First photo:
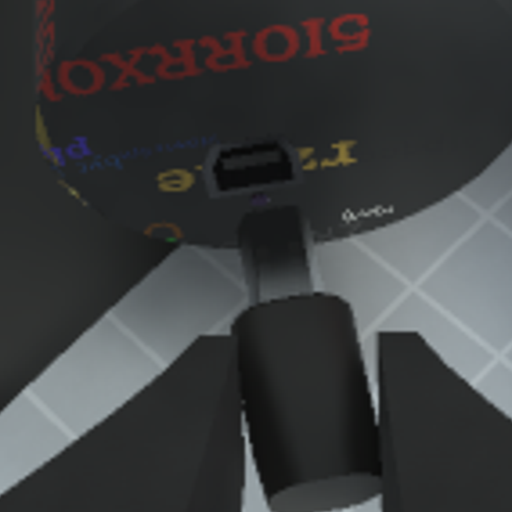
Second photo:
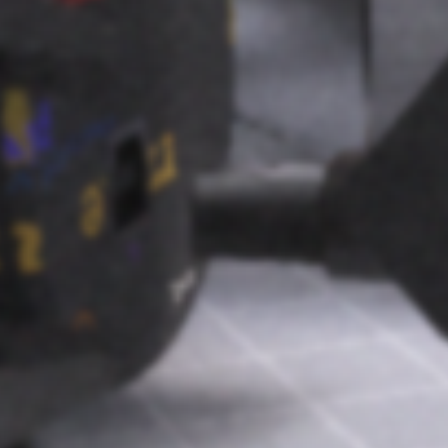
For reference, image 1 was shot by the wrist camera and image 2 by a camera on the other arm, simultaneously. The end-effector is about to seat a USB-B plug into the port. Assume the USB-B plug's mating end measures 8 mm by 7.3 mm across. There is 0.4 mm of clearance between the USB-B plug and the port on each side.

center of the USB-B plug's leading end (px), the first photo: [272, 225]
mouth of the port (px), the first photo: [252, 165]
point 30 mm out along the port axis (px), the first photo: [286, 410]
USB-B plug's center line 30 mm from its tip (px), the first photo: [322, 475]
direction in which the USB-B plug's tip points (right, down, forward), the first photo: [-0.20, -0.91, 0.36]
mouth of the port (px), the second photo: [129, 180]
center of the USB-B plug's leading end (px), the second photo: [203, 207]
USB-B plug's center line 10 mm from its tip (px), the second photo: [312, 212]
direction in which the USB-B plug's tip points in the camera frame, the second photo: [-0.93, -0.04, 0.36]
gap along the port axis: 6.6 mm
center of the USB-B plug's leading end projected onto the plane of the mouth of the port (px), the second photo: [135, 203]
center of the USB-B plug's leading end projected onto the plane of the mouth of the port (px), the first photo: [265, 176]
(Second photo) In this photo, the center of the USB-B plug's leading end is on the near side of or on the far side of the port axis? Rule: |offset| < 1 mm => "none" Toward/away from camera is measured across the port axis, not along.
far side
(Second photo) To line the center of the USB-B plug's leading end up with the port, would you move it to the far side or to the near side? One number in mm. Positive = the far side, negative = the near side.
-1.8
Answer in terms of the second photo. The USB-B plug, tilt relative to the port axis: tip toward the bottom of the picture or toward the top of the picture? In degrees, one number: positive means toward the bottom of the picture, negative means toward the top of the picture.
0.7
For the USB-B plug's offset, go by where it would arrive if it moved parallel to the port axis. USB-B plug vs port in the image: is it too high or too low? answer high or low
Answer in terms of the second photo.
low
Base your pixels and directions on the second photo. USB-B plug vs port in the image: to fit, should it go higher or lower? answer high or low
high
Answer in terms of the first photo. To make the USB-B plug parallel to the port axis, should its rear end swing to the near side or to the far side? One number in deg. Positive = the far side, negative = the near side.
0.1
